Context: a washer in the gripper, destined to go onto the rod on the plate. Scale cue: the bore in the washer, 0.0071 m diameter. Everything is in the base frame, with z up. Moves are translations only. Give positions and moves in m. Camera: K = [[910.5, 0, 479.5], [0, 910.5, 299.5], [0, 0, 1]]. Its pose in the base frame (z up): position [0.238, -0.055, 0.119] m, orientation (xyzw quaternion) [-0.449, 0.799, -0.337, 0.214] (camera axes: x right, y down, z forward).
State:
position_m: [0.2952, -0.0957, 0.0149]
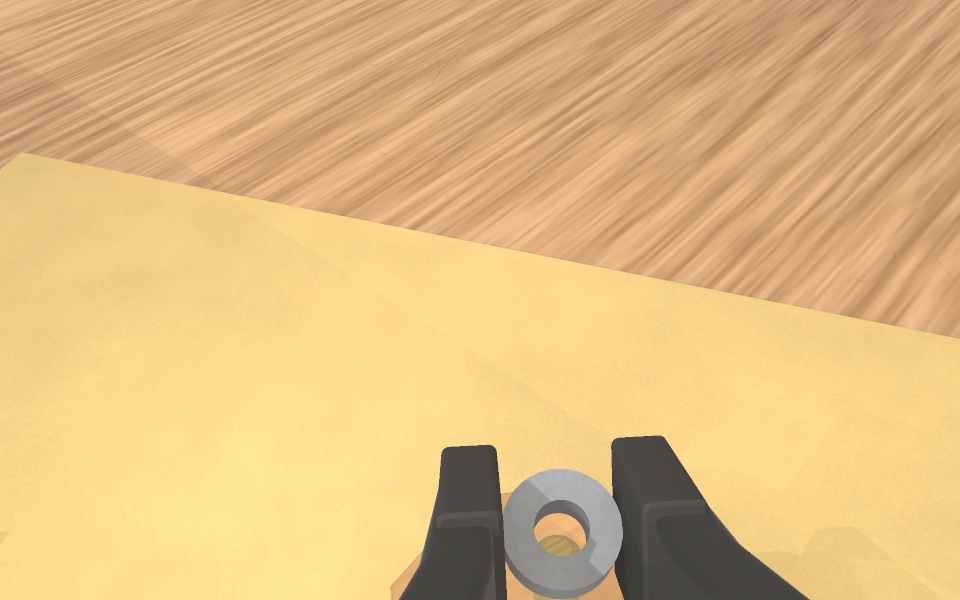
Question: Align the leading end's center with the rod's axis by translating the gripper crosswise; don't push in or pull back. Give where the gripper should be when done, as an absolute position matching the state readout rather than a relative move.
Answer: [0.2952, -0.0956, 0.0149]
